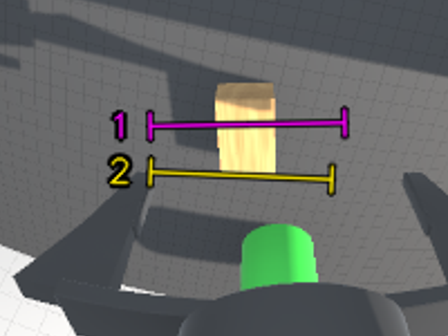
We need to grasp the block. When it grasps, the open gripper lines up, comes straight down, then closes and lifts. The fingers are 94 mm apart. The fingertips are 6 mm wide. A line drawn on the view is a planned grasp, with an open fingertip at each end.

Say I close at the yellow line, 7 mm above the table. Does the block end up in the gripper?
No.
